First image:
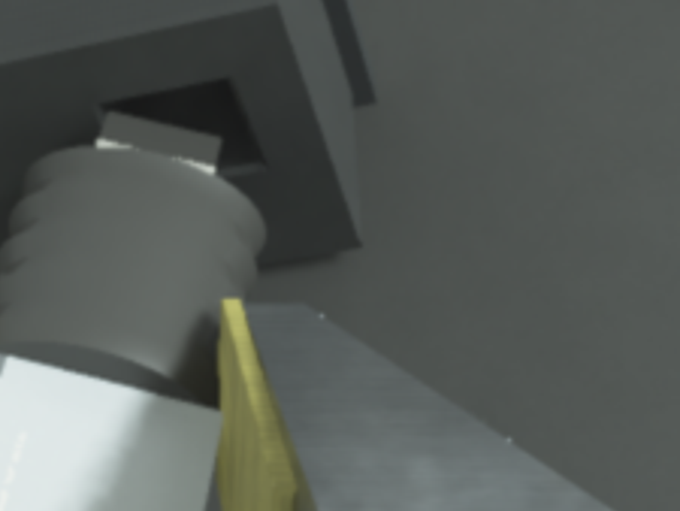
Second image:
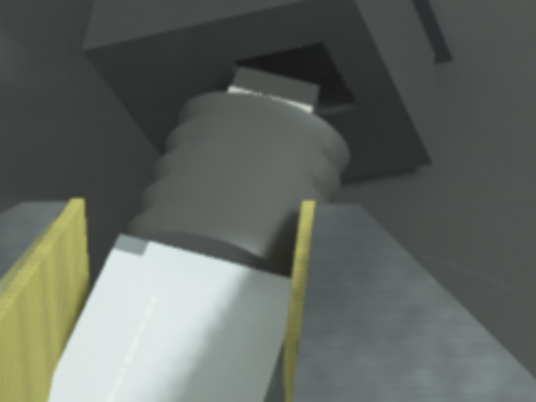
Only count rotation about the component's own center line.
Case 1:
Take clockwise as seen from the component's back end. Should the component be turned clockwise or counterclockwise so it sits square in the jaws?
counterclockwise
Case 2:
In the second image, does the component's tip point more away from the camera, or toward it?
away
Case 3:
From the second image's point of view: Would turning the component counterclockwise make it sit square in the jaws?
yes
